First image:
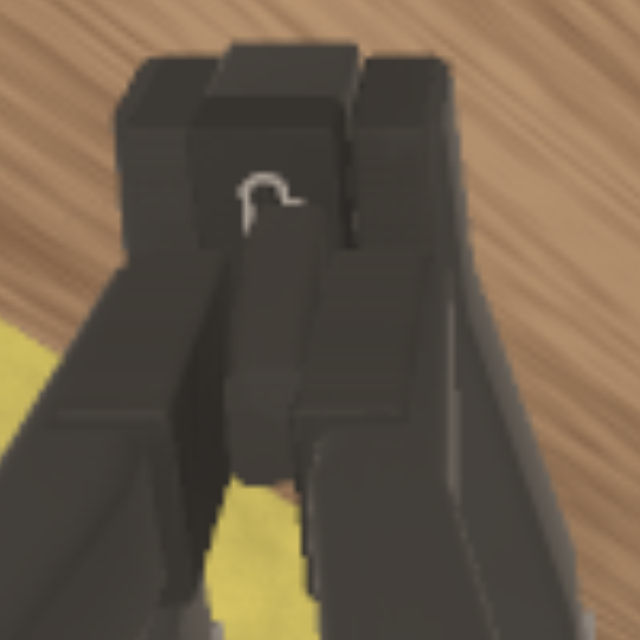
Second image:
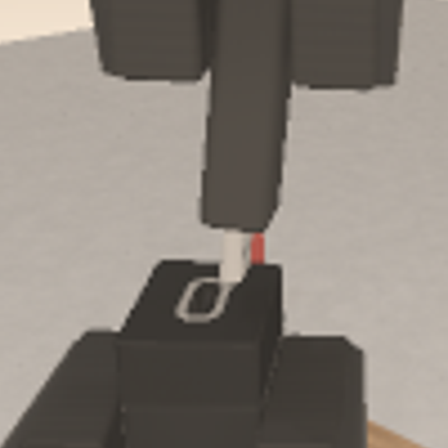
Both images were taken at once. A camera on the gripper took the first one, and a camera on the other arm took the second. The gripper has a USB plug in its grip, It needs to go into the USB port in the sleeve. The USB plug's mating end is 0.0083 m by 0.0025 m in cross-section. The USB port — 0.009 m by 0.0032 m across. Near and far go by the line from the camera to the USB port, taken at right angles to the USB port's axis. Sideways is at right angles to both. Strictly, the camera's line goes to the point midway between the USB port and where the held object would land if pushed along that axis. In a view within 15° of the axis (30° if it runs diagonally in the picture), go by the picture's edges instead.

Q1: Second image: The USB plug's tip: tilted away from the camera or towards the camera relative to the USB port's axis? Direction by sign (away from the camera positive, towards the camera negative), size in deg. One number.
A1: -6.4

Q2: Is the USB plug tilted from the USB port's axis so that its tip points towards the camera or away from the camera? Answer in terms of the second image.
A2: Towards

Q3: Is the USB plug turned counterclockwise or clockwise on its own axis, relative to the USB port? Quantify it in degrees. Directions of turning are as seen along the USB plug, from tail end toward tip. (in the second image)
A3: 0.0 degrees

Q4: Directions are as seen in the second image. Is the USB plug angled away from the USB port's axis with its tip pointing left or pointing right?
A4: Left

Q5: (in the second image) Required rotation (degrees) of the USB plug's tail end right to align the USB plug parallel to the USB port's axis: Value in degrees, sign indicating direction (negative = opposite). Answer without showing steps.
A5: -7.6

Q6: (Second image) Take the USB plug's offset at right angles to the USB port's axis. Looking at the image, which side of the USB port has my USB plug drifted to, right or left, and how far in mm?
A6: Right, 3.6 mm

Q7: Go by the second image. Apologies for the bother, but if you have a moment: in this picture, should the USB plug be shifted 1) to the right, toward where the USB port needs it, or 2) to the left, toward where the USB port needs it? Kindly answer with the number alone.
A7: 2

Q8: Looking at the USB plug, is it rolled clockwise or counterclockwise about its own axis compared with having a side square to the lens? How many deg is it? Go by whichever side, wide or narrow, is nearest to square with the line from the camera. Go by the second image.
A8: Hard to tell from this view: somewhere between 30.0 degrees clockwise and 1.0 degrees clockwise. I'd look again from closer, or from another side.
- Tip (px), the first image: (296, 232)
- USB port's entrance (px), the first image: (267, 216)
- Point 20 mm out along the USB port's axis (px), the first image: (231, 318)
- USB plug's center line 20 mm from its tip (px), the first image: (284, 313)
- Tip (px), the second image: (234, 273)
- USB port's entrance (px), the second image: (204, 299)
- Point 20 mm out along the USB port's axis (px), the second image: (193, 139)
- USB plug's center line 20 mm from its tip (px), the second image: (250, 106)
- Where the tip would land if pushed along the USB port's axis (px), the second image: (236, 299)
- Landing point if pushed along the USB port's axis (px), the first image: (301, 216)
